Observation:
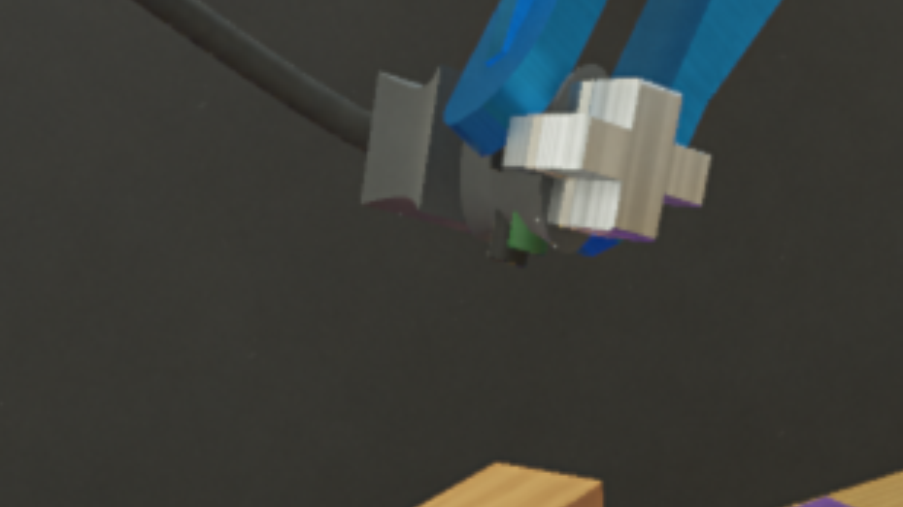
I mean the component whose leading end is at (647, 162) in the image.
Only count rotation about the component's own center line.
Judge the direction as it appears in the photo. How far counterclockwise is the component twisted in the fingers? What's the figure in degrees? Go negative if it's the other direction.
28
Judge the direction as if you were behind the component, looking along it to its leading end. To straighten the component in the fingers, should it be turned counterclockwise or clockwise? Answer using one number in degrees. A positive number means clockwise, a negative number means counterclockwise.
-28
